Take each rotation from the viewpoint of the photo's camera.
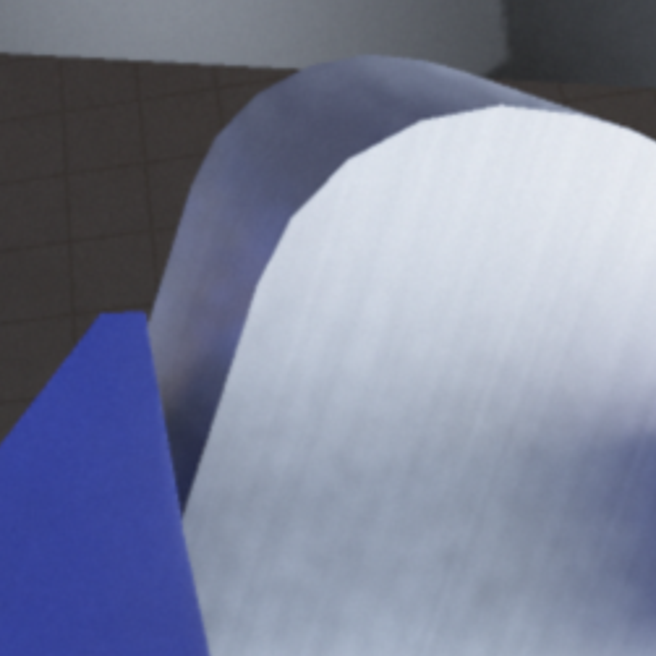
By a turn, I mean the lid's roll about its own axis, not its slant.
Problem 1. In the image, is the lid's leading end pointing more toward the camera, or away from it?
Away

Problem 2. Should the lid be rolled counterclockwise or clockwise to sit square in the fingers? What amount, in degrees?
Counterclockwise, 17 degrees
